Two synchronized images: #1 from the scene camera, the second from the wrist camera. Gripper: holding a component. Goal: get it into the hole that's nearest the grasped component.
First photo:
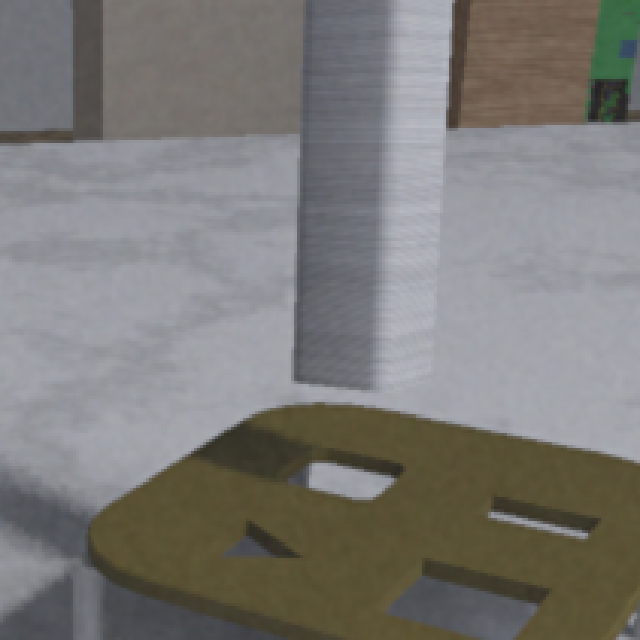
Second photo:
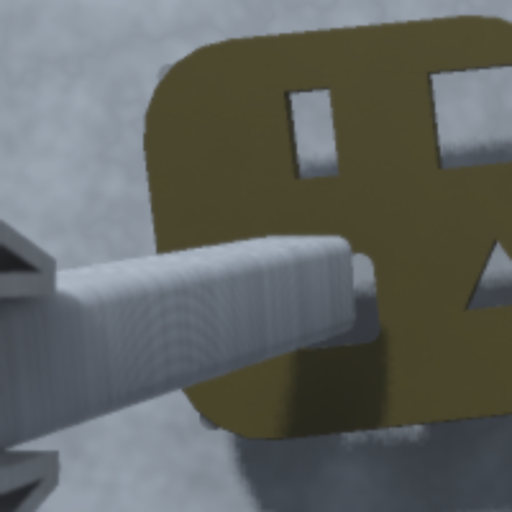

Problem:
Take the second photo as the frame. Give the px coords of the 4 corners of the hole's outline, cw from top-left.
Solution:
(280, 261), (371, 251), (381, 341), (291, 351)
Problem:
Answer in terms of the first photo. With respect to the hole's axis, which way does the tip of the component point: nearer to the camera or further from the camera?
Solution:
Nearer
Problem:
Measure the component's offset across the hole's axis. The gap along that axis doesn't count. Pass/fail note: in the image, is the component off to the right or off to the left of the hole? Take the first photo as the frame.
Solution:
Off to the right
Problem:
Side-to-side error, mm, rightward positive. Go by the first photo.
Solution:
2 mm
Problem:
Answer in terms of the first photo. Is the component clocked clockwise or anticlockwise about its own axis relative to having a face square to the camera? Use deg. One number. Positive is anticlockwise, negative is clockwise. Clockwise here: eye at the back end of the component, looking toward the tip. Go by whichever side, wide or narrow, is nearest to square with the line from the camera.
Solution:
-28.8
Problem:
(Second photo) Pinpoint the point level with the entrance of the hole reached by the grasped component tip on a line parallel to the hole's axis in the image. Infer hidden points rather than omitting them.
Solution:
(345, 281)
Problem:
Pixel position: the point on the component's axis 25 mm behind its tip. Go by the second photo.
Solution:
(222, 305)
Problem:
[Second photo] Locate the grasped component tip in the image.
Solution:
(307, 284)
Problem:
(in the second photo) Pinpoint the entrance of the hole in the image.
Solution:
(331, 301)
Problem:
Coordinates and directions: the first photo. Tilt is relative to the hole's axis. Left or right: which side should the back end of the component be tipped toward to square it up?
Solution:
Right
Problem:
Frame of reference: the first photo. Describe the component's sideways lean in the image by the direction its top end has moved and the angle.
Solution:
Left, 1.9°
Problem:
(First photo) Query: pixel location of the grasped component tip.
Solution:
(361, 380)
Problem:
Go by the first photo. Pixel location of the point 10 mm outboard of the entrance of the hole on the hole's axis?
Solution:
(346, 415)
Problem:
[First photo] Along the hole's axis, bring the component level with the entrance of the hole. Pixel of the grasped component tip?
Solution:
(353, 482)
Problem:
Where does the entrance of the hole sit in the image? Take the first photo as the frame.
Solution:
(341, 472)
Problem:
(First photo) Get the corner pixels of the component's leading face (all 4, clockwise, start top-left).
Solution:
(285, 381), (341, 367), (437, 378), (384, 393)
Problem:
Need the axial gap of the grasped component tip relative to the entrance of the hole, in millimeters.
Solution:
18
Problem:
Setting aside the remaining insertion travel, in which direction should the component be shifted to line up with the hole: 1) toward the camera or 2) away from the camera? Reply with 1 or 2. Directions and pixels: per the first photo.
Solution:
2
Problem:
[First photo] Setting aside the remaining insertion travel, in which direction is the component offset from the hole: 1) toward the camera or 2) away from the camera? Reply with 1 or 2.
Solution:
1
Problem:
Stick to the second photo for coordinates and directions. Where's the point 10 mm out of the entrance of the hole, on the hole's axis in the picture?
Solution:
(309, 304)
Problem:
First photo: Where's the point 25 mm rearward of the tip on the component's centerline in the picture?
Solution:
(369, 217)
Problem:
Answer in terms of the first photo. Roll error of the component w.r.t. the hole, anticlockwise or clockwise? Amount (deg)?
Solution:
6.2° clockwise
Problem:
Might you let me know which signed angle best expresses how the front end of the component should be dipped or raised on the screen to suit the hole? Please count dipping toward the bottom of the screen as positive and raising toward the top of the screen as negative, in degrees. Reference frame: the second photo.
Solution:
+5.3°
